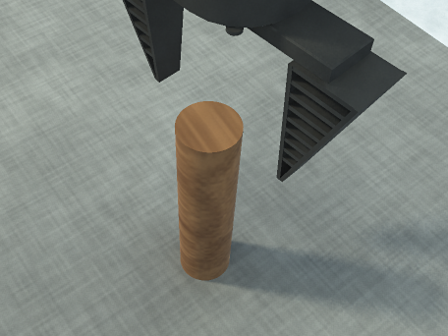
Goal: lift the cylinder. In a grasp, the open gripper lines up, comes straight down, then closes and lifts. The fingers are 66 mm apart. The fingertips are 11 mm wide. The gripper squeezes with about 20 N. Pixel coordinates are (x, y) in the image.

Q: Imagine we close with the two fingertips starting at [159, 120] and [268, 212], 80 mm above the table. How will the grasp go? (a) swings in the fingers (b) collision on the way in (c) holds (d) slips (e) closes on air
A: c
